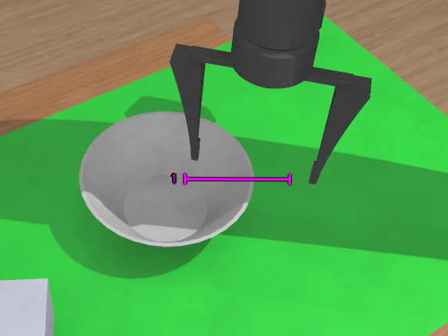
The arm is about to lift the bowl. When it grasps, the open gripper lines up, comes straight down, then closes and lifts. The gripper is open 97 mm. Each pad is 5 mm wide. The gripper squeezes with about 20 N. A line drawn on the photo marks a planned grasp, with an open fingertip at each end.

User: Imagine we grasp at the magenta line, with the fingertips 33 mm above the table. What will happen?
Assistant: It swings in the fingers, since they grip too far from its center of mass.
